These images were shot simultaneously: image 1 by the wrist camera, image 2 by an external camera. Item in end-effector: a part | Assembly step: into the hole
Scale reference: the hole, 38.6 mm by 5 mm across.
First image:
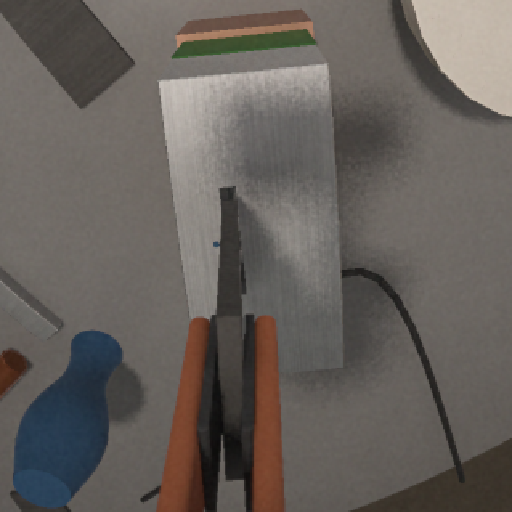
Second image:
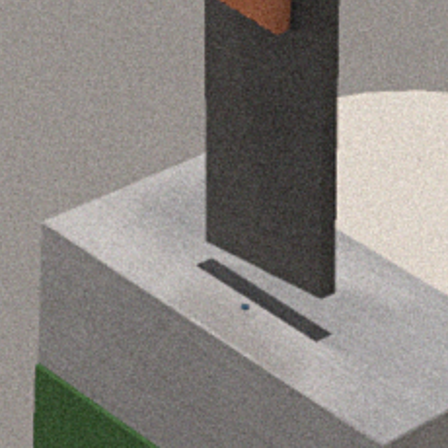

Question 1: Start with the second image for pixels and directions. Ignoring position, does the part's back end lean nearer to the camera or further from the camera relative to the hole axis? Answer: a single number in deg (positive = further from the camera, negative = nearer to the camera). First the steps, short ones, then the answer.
If it were straight, the part would be seen about 57° from end-on
It's seen about 64° from end-on
Its back end leans 64 - 57 = 7° further from the camera, so its leading end points nearer to the camera
=> 7
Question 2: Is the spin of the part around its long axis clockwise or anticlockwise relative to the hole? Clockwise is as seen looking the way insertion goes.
clockwise
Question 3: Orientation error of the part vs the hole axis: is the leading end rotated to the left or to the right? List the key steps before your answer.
Leading end at [269, 267]
50 mm back along its center line: [270, 52]
If it were straight, that would be at [283, 64]
The difference has a component of 14.6 px to the left
At about 4.79 px/mm, that's 14.6 / 4.79 = 3.0 mm
Its back end leans asin(3.0 / 50) = 3° that way, so its leading end points to the right
=> right
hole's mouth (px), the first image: [233, 243]
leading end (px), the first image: [232, 259]
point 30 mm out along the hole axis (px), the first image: [230, 290]
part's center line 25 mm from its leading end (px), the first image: [232, 290]
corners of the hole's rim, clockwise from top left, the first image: [219, 187], [235, 186], [246, 294], [231, 295]
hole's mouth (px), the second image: [262, 299]
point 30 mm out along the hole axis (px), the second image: [271, 181]
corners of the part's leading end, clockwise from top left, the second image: [205, 242], [220, 236], [335, 294], [320, 300]
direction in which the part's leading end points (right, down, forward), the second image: [-0.03, 0.94, 0.34]
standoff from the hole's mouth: 8.8 mm
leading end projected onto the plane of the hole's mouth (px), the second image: [266, 301]
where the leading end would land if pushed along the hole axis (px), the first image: [233, 246]
